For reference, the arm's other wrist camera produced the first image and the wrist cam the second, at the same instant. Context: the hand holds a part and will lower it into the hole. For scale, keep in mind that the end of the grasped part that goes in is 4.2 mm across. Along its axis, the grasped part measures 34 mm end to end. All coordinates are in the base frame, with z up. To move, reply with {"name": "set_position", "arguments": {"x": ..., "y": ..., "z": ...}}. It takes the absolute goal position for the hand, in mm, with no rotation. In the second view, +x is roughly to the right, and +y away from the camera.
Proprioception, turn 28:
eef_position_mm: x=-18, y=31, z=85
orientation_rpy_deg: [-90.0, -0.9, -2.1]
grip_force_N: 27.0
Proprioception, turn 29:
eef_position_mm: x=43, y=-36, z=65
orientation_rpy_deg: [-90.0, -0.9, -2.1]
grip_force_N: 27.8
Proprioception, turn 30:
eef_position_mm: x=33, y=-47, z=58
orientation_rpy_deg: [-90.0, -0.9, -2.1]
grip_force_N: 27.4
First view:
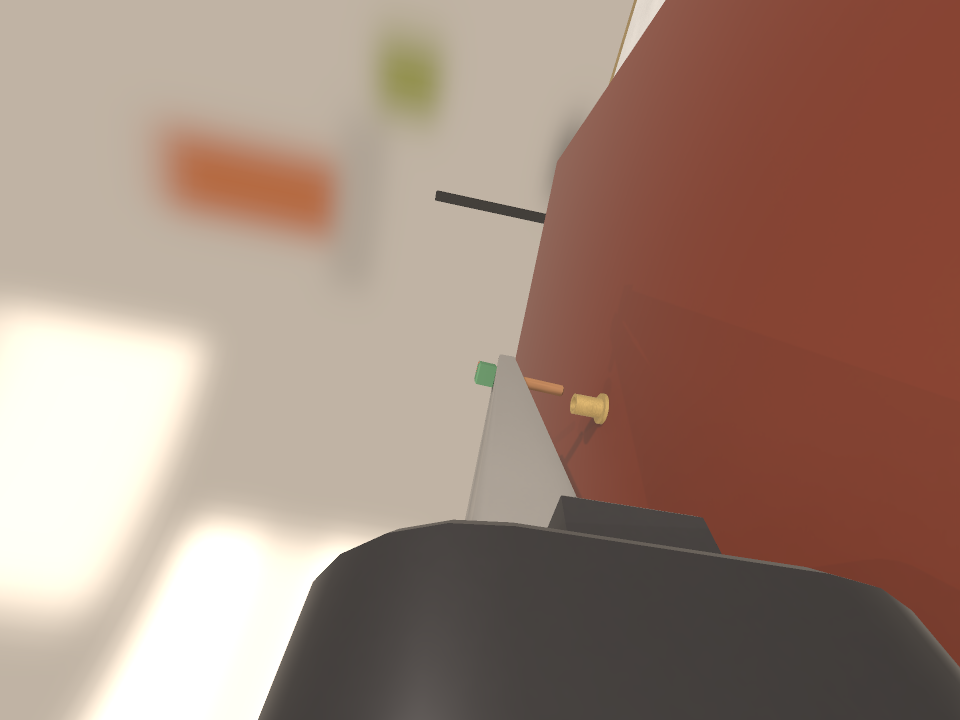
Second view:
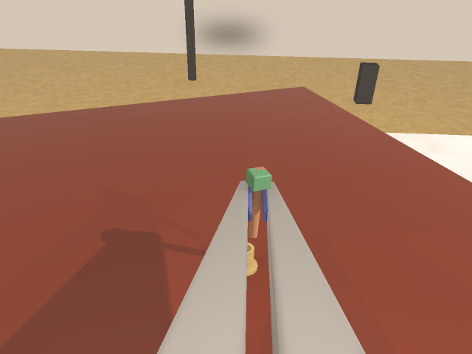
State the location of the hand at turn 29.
x=43, y=-36, z=65
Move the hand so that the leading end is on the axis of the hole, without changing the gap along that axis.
{"name": "set_position", "arguments": {"x": 30, "y": -50, "z": 58}}
